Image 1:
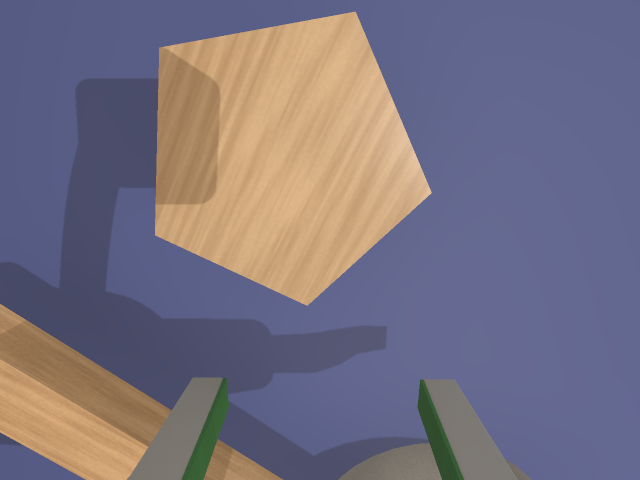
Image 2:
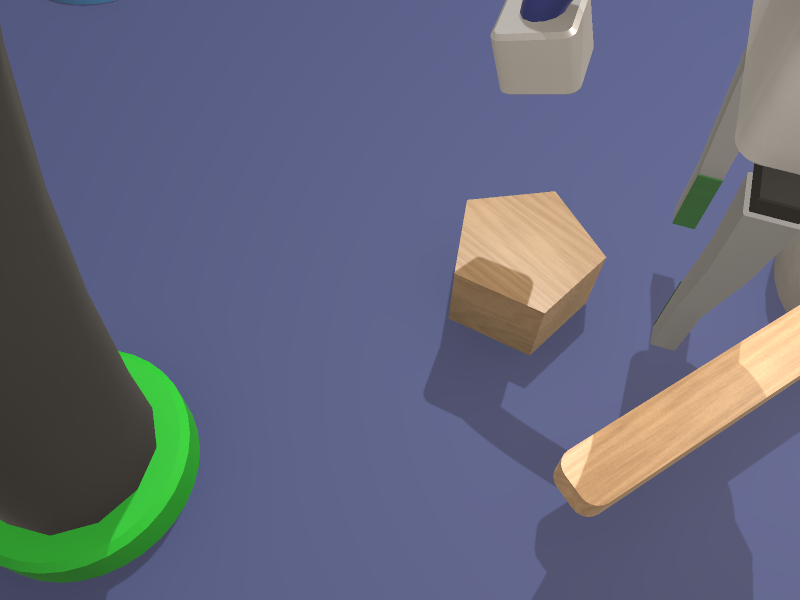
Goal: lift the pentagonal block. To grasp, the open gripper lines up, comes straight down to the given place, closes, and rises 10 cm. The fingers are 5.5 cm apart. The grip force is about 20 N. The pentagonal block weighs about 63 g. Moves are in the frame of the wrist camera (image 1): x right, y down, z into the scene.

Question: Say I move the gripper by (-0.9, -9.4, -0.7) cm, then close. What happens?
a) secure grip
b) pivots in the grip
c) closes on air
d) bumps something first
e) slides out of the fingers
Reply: a

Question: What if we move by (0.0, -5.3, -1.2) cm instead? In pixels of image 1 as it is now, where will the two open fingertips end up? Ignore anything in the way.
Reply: (215, 203) and (431, 204)

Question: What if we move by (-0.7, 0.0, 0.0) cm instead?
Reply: (203, 393) and (393, 395)

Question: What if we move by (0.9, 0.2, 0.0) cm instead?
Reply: (258, 397) and (449, 399)
